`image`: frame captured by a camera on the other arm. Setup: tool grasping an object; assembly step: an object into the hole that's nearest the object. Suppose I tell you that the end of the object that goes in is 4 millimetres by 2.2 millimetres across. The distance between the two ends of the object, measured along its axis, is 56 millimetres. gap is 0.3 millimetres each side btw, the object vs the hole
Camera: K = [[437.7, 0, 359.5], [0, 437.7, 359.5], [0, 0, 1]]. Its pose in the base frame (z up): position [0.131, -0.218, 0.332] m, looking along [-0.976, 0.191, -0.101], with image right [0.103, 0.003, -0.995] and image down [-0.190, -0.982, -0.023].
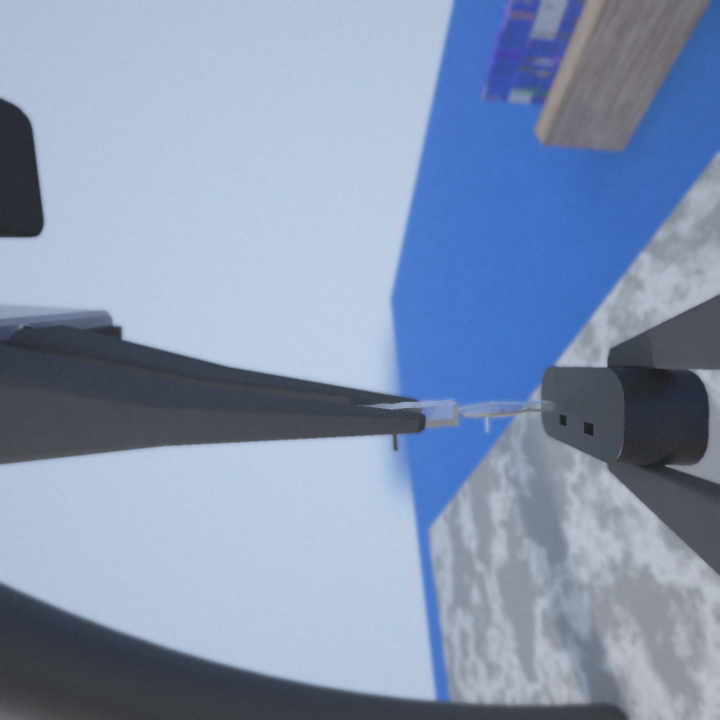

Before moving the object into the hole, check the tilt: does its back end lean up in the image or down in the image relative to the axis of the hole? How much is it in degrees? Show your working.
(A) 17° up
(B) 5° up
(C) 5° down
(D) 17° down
Tip at (553, 405)
30 mm back along its center line: (440, 412)
If it were straight, that would be at (440, 403)
The difference has a component of 9.8 px down in the image
At about 3.7 px/mm, that's 9.8 / 3.7 = 2.6 mm
Its back end leans asin(2.6 / 30) = 5° that way, so its tip points up in the image
=> C
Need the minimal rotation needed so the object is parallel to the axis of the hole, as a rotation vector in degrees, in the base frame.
[-5, 1, -1]
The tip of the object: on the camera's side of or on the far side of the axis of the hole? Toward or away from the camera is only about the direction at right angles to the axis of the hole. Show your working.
Tip at (553, 405), hole at (563, 420)
Gap along the axis ≈ 1.8 mm
Pushed straight in, it lands at (560, 405)
Its miss has a component of 2.1 px away from the camera
Scale that way ≈ 1.49 px/mm
Offset = 2.1 / 1.49 = 1.4 mm
=> Far side
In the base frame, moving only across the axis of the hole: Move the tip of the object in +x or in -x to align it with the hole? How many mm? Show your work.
Move down in the image ≈ 3.9 mm, along [-0.08, -1.00, 0.01]
Move away from the camera ≈ -1.4 mm, along [-0.98, 0.08, -0.16]
x: 3.9 × -0.08 + -1.4 × -0.98 = 1.1 mm
=> +x, 1.1 mm
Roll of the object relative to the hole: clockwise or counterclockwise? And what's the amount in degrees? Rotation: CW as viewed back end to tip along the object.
Can't tell exactly from this view: somewhere between 11° clockwise and 20° counterclockwise. I'd look again from closer, or from another side.
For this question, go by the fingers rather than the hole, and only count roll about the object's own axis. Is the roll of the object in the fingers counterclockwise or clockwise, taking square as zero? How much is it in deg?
Can't tell exactly from this view: probably between 18° clockwise and 14° counterclockwise. I'd look again from closer, or from another side.
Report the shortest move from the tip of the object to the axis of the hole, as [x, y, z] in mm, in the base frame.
[1.0, -4.0, 0.3]
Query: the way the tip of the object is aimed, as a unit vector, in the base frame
[0.18, 0.06, -0.98]
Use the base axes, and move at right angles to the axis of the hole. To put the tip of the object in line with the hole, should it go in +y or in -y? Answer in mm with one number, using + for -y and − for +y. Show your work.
Move down in the image ≈ 3.9 mm, along [-0.08, -1.00, 0.01]
Move away from the camera ≈ -1.4 mm, along [-0.98, 0.08, -0.16]
y: 3.9 × -1.0 + -1.4 × 0.08 = -4.0 mm
=> 4.0
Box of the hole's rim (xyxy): [559, 413, 566, 426]
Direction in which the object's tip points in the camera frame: [1.00, -0.08, -0.06]
